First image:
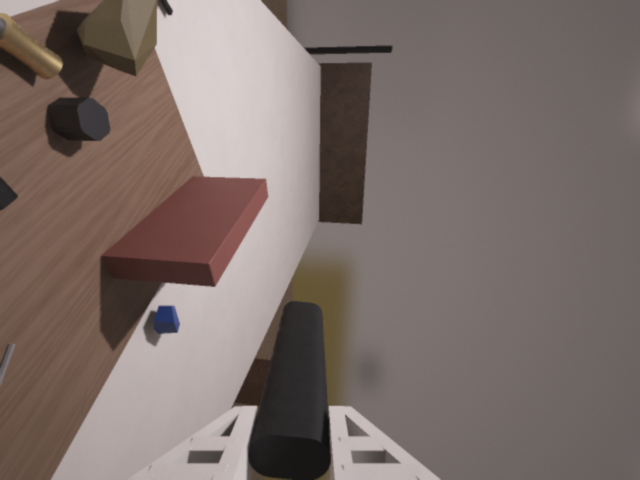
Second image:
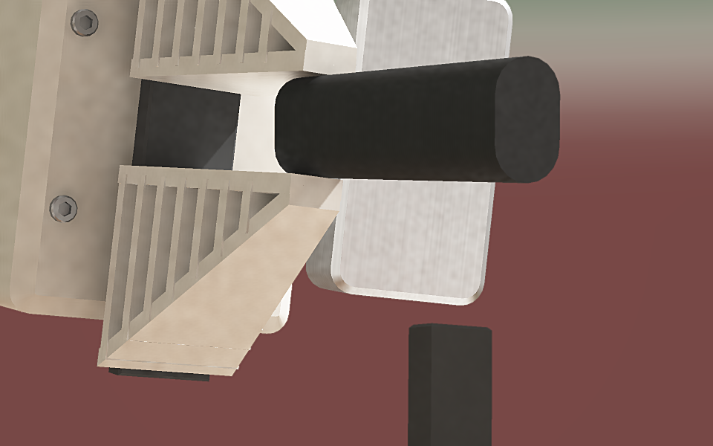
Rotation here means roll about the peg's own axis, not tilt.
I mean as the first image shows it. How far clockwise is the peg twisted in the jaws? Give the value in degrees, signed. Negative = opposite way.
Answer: 7
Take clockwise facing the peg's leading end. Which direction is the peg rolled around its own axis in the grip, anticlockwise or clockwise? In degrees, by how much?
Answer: 7° anticlockwise
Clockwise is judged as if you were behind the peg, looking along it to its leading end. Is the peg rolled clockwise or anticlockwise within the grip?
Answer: clockwise
